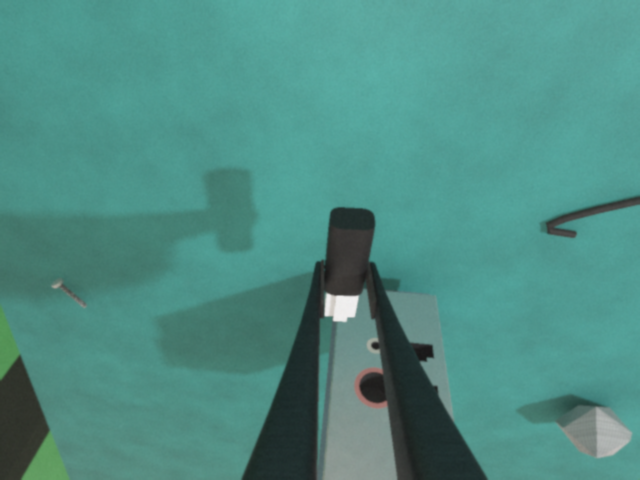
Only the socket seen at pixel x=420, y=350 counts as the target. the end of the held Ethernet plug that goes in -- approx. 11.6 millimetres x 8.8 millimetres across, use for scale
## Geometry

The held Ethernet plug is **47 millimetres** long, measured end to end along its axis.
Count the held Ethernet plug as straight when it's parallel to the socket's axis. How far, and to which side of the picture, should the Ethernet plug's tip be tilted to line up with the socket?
2° to the right
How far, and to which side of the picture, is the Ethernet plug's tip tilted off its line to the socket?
2° to the left
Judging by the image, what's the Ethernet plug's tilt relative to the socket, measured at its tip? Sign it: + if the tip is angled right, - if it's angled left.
-2°
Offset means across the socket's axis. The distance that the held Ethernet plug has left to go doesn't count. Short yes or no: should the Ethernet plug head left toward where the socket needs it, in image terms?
No
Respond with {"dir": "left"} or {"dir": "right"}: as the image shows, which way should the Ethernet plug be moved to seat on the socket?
{"dir": "right"}
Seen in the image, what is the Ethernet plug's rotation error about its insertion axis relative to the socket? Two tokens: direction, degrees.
anticlockwise 5
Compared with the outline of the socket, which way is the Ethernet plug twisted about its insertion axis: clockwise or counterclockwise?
It's twisted counterclockwise.
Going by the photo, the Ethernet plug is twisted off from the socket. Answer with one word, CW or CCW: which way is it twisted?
CCW
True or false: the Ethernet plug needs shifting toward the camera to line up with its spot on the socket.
False
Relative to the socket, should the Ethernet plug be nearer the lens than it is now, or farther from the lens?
Farther
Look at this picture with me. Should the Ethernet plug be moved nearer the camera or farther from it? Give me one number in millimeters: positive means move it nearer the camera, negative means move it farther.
-14.0 mm
